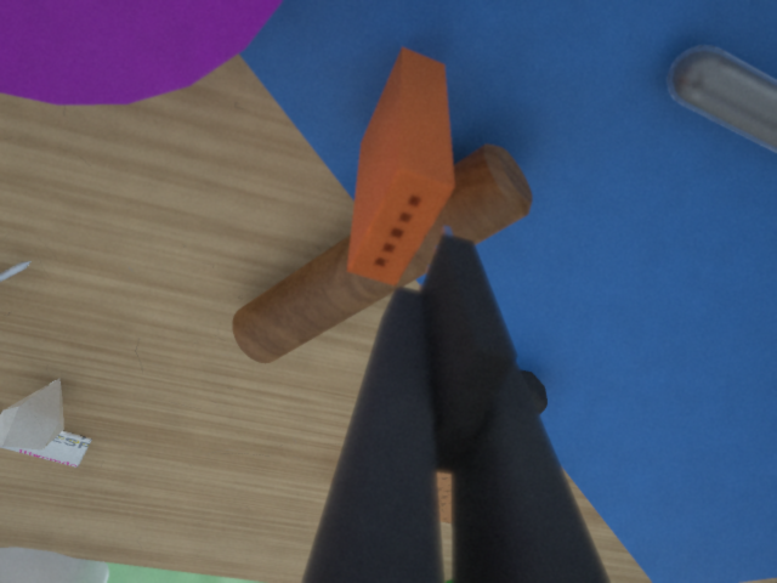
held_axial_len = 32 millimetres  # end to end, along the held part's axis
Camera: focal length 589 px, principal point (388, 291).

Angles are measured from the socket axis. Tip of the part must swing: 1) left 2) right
2

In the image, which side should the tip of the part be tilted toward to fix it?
Right

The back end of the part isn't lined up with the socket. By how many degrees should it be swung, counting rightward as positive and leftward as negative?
-5°

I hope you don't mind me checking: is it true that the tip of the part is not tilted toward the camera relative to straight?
Yes

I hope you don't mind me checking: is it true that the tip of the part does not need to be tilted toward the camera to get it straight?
No

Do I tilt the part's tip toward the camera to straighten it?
Yes.

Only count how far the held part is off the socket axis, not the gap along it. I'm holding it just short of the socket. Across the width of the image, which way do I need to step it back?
To the left.

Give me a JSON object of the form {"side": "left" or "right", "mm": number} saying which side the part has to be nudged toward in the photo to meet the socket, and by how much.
{"side": "left", "mm": 5.2}

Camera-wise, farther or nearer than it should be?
Farther

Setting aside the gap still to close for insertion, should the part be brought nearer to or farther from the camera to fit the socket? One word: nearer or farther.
nearer

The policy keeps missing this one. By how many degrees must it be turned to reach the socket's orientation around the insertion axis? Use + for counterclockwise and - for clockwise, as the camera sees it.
-5°

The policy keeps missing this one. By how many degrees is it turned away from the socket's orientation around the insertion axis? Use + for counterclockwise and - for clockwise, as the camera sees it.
5°

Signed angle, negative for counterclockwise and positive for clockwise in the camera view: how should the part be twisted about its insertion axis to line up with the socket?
5°
